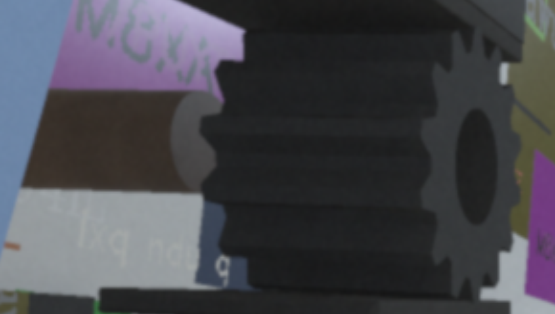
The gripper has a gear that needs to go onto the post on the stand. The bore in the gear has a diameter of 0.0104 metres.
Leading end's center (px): [282, 162]
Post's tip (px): [204, 142]
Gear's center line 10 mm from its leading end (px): [384, 164]
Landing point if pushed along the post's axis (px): [195, 159]
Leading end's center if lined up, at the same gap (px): [290, 144]

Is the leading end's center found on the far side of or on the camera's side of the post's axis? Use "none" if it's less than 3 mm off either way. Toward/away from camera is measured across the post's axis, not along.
none

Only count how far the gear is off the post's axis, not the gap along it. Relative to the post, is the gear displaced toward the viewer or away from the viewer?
Toward the viewer

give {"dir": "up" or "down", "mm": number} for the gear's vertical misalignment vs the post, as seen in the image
{"dir": "down", "mm": 2}

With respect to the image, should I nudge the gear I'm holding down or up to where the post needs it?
up
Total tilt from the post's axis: 0°
